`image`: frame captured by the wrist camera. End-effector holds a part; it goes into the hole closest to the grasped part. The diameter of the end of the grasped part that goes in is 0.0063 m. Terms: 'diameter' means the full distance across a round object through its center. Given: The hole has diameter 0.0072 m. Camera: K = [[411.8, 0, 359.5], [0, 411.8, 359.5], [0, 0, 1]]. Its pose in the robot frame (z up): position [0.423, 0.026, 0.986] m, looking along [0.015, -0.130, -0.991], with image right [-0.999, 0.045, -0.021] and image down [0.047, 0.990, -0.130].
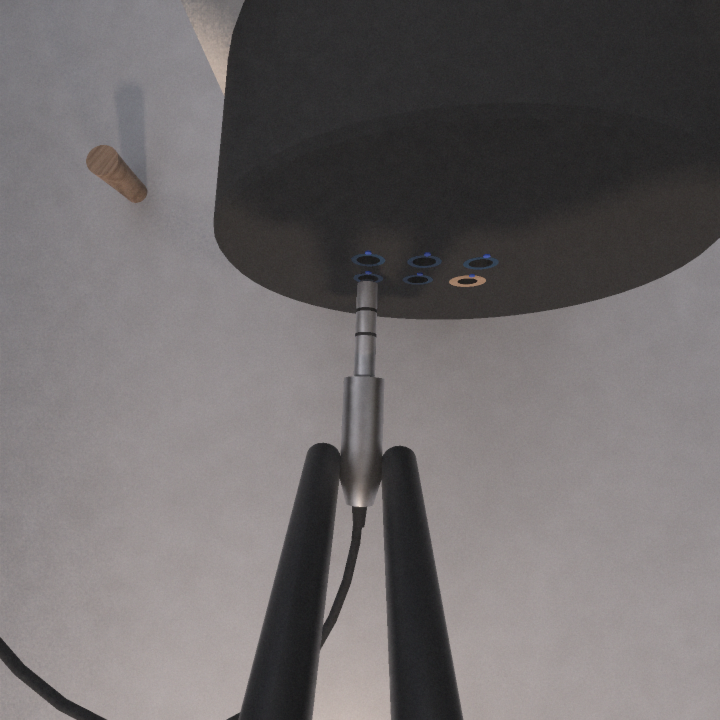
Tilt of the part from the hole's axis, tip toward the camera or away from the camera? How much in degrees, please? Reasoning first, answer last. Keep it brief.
If it were straight, the part would be seen about 72° from end-on
It's seen about 70° from end-on
Its rear end leans 72 - 70 = 2° toward the camera, so its tip points away from the camera
Answer: 2° away
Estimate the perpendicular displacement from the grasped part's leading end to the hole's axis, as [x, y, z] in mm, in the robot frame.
[0.1, 0.0, 1.3]
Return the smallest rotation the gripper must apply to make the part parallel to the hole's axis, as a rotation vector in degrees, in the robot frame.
[-2, 0, 0]
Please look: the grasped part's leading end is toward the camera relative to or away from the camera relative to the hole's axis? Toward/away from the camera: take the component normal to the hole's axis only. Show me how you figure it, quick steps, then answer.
Tip at (367, 281), hole at (368, 260)
Gap along the axis ≈ 6.4 mm
Pushed straight in, it lands at (368, 261)
Its miss has a component of 1.6 px away from the camera
Scale that way ≈ 1.2 px/mm
Offset = 1.6 / 1.2 = 1.3 mm
Answer: away
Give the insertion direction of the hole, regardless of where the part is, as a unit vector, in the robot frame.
[-0.08, -1.00, 0.00]
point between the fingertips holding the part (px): (361, 464)
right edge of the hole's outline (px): (379, 260)
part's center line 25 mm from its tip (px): (364, 362)
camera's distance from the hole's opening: 12.9 cm
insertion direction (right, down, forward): [0.04, -0.99, 0.13]
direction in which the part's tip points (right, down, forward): [0.04, -0.99, 0.16]
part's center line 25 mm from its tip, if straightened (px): (364, 362)
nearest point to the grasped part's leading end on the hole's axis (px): (367, 280)
